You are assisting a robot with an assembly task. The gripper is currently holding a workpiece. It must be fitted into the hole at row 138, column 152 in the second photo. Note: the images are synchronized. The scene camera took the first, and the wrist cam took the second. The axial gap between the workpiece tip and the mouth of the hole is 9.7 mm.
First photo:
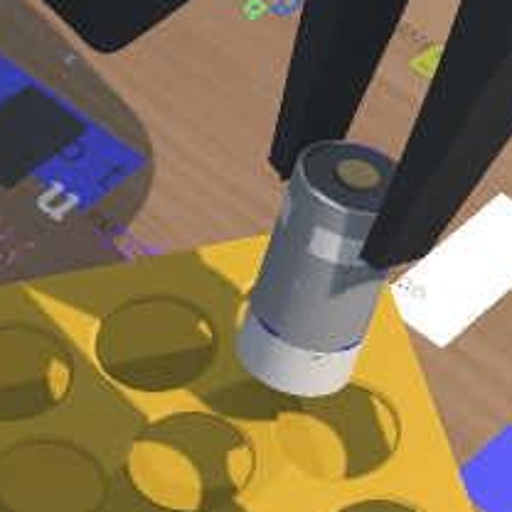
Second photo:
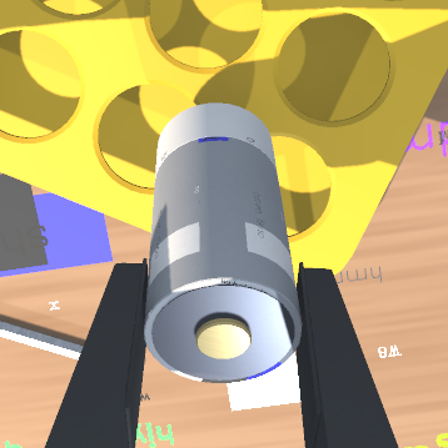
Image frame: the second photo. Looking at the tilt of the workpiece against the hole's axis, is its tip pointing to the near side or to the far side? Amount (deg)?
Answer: 19.1 deg to the near side
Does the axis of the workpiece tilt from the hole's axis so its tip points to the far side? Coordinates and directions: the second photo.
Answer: no
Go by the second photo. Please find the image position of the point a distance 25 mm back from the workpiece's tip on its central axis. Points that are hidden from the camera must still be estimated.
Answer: (218, 227)
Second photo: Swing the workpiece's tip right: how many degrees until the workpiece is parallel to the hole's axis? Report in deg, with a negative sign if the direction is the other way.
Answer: 4.9
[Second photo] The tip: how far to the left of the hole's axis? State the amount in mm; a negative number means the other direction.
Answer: -15
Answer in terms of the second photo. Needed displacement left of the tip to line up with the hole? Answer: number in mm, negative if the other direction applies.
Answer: 15
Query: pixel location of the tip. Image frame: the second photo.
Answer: (215, 149)
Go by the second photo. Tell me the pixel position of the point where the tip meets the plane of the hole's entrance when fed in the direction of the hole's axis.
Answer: (215, 137)
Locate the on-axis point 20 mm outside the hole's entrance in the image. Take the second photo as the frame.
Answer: (143, 165)
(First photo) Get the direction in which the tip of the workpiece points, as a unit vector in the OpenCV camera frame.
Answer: [-0.28, 0.74, 0.61]
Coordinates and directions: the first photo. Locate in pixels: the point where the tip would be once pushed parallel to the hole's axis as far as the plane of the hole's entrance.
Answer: (292, 384)
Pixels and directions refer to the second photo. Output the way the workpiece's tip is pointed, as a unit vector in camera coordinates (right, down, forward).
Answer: [-0.02, -0.51, 0.86]
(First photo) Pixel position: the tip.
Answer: (293, 358)
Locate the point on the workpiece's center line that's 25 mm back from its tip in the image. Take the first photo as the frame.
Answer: (324, 269)
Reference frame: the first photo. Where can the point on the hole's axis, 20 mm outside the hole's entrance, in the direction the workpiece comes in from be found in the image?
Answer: (339, 372)
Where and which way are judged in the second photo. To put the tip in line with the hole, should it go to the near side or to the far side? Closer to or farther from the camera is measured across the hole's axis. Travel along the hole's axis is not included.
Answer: far side
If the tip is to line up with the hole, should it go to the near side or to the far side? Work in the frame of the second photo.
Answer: far side
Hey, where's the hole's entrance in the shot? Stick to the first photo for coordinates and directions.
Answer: (335, 428)
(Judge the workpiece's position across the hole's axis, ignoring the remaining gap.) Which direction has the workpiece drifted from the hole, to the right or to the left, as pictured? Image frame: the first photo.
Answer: It has drifted to the left.
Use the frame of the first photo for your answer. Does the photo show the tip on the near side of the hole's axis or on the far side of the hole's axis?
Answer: far side
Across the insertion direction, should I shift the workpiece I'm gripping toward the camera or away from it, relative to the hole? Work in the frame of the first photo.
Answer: I should shift it toward the camera.
